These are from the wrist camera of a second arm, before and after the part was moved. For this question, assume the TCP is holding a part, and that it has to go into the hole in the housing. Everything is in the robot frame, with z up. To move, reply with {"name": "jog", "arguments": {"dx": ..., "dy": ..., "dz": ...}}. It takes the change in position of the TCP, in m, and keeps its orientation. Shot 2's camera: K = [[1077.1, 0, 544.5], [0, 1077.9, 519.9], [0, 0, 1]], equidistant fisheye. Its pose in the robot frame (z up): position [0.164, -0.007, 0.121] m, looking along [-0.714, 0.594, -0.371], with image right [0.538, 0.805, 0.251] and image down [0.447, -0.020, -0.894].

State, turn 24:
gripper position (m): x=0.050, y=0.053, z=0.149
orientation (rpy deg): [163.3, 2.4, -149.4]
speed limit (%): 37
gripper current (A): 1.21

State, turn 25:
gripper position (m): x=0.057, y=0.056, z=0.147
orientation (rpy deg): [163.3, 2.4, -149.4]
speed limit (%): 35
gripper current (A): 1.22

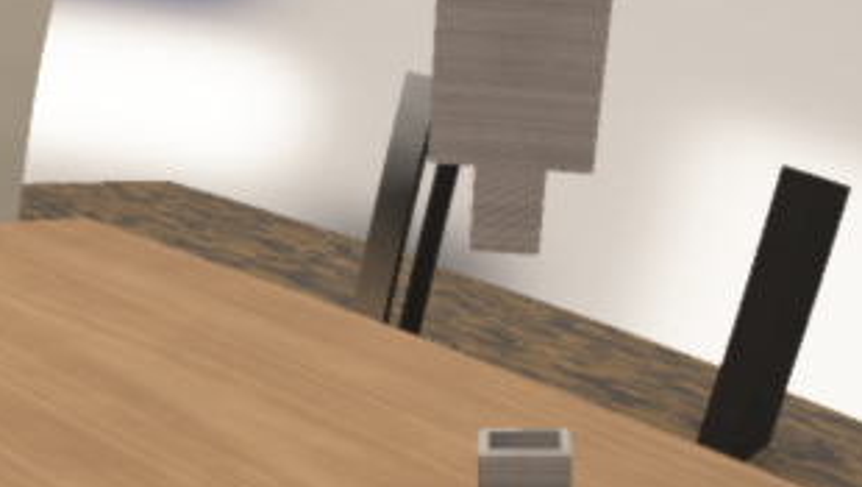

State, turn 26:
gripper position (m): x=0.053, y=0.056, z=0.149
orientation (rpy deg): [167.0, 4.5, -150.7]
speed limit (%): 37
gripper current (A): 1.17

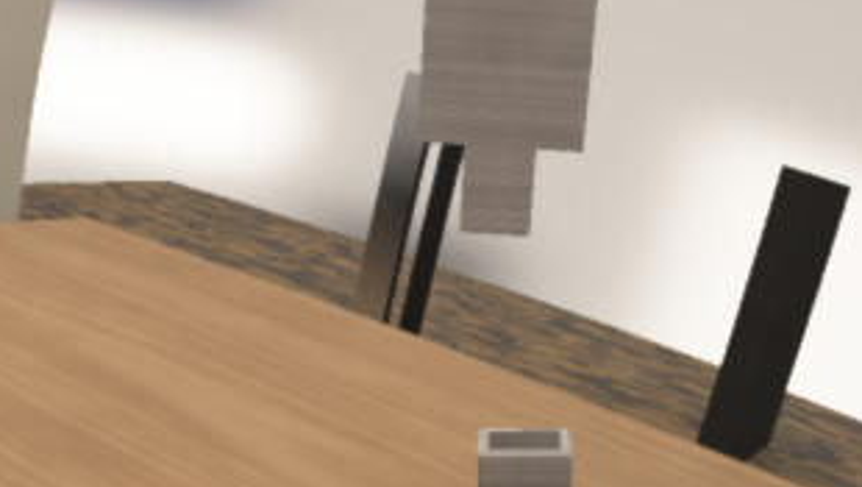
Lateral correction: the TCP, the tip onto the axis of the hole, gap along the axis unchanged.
{"name": "jog", "arguments": {"dx": 0.002, "dy": 0.003, "dz": 0.001}}

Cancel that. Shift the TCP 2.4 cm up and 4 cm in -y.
{"name": "jog", "arguments": {"dx": 0.000, "dy": -0.040, "dz": 0.024}}
